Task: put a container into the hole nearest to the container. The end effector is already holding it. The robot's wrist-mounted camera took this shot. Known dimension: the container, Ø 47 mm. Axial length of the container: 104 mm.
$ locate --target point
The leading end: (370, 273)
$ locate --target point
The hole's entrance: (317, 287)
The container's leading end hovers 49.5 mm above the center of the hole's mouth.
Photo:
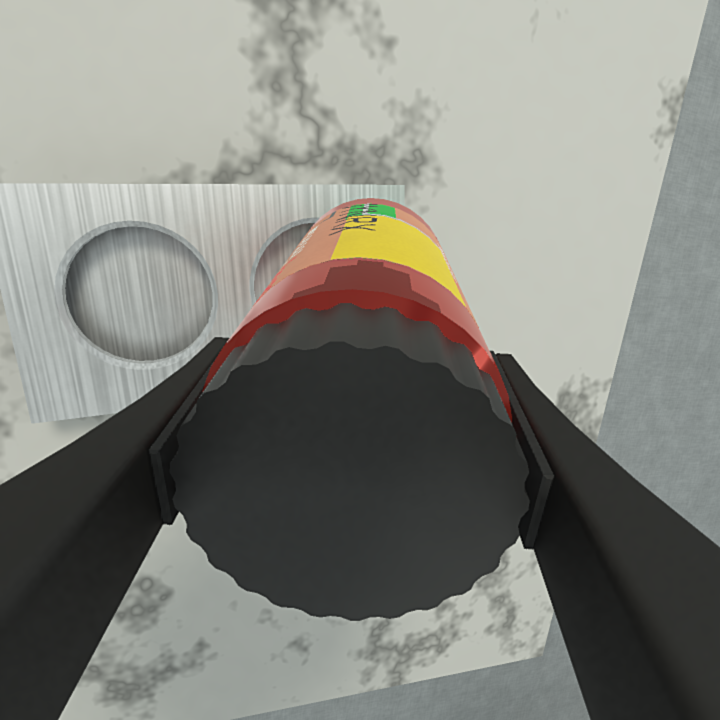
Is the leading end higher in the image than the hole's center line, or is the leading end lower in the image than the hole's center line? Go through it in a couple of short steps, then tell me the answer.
Leading end at (370, 273), hole at (317, 287)
Gap along the axis ≈ 49.5 mm
Pushed straight in, it lands at (331, 262)
Its miss has a component of 24.0 px up in the image
Scale that way ≈ 2.41 px/mm
Offset = 24.0 / 2.41 = 10.0 mm
Final answer: higher
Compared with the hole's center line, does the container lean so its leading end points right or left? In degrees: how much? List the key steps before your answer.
Leading end at (370, 273)
50 mm back along its center line: (364, 334)
If it were straight, that would be at (443, 292)
The difference has a component of 71.0 px left
At about 4.08 px/mm, that's 71.0 / 4.08 = 17.4 mm
Its tail end leans asin(17.4 / 50) = 20° that way, so its leading end points right
Final answer: right, 20°
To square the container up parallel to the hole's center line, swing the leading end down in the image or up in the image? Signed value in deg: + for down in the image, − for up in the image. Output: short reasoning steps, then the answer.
Leading end at (370, 273)
50 mm back along its center line: (364, 334)
If it were straight, that would be at (443, 292)
The difference has a component of 40.1 px down in the image
At about 4.36 px/mm, that's 40.1 / 4.36 = 9.2 mm
Its tail end leans asin(9.2 / 50) = 11° that way, so its leading end points up in the image
Final answer: 11
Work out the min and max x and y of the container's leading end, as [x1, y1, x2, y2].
[304, 204, 437, 334]
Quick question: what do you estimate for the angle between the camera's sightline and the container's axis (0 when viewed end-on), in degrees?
16°
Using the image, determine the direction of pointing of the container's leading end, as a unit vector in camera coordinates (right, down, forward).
[0.05, -0.44, 0.90]
